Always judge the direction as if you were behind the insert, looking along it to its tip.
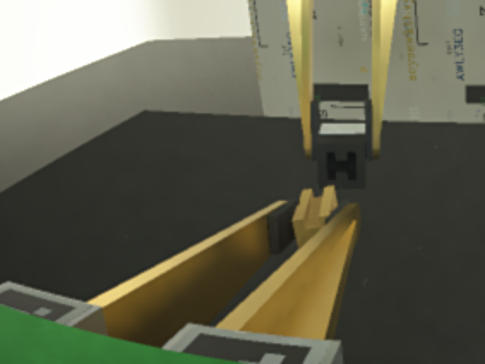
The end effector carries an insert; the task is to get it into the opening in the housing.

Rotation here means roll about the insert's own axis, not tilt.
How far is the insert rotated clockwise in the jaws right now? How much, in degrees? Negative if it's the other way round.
-7.4
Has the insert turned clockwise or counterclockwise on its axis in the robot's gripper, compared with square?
counterclockwise
